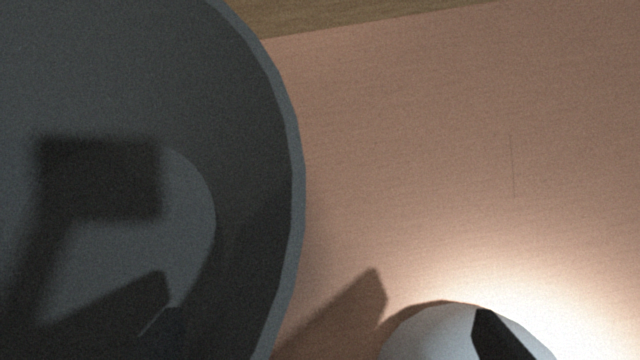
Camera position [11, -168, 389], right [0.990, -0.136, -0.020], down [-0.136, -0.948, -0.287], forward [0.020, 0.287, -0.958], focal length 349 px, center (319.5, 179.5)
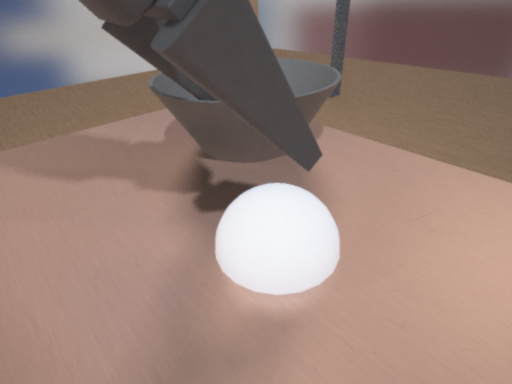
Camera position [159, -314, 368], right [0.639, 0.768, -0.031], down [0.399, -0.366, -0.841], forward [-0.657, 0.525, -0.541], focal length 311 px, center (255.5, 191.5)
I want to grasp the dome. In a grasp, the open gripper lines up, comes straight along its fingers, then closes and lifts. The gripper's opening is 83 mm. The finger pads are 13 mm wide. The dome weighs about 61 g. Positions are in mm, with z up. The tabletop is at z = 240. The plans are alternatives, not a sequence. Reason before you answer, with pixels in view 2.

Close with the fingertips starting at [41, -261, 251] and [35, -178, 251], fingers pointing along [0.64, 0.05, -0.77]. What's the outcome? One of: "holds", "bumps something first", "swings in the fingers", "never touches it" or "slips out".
Open fingertips: [200, 250] and [299, 190]
Their height above the table: 11 mm
Way in: a finger hits the bowl at [254, 101].
Answer: bumps something first

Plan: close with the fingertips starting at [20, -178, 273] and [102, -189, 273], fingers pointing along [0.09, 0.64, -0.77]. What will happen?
Open fingertips: [283, 153] and [383, 214]
Their height above the table: 33 mm
Way in: clear.
Between the pads: nothing. They close 5 mm to the side of it.
Answer: The fingers miss it, and close on air.
